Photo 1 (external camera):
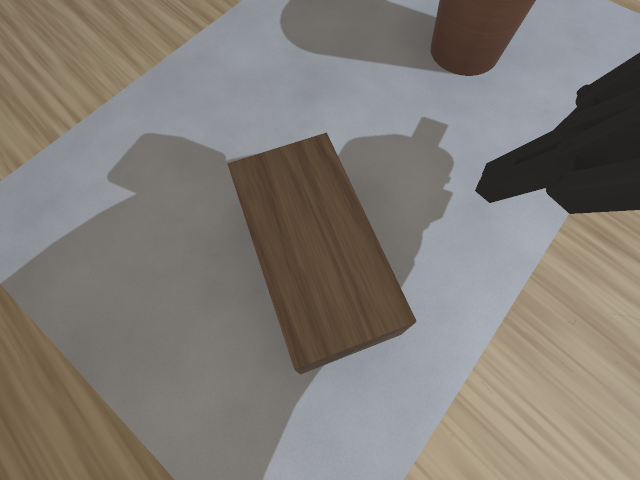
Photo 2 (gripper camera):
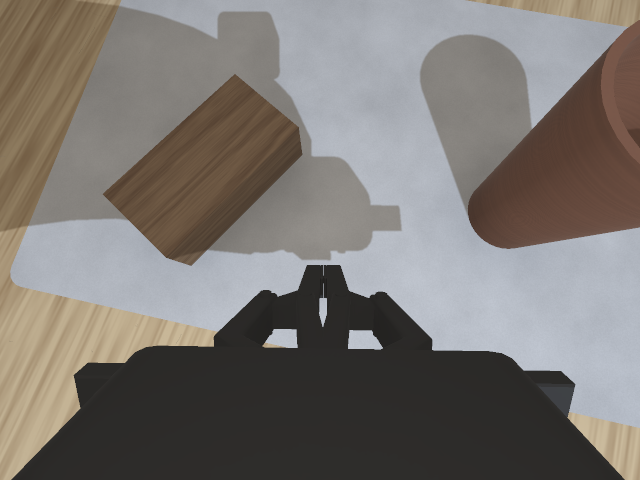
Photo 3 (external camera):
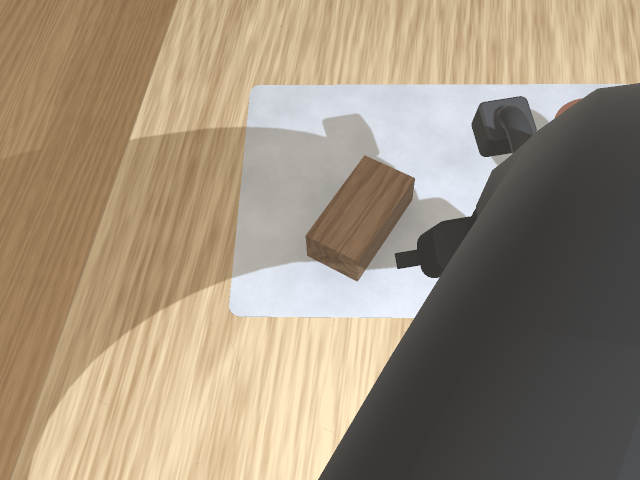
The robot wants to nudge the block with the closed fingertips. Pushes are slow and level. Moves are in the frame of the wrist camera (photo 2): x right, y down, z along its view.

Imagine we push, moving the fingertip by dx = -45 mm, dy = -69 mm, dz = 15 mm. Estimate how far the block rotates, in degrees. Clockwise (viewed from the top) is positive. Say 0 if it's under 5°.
-27
